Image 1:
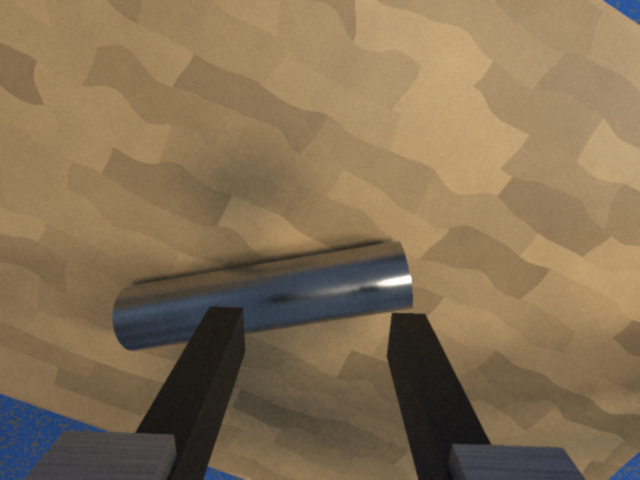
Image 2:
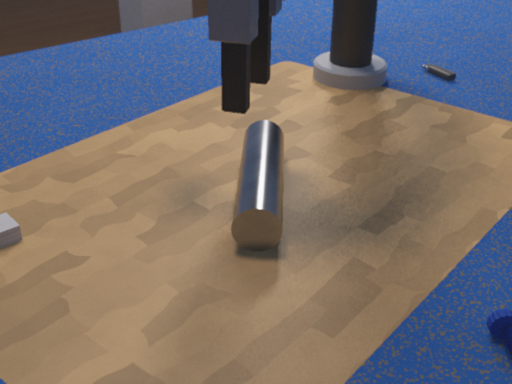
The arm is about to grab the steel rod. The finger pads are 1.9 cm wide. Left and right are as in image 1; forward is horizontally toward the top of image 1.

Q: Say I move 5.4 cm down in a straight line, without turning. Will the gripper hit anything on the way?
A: Yes.
